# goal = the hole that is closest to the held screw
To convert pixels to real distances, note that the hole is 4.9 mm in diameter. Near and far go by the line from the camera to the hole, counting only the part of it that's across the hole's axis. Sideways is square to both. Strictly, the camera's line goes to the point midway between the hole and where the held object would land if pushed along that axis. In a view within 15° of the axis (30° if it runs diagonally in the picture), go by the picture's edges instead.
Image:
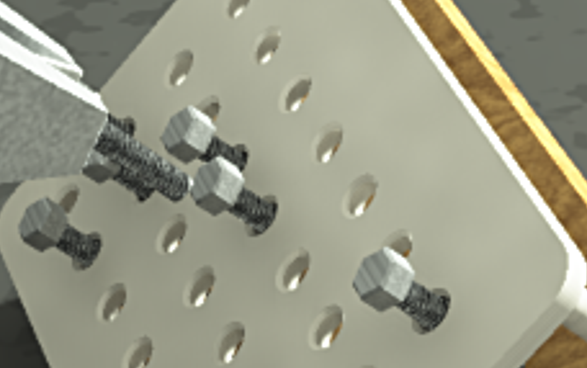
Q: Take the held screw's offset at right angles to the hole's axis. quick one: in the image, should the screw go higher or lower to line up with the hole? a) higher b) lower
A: b
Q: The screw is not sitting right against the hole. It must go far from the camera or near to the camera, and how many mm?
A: Near to the camera, by 1 mm.
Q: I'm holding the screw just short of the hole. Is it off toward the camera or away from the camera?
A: It's off away from the camera.
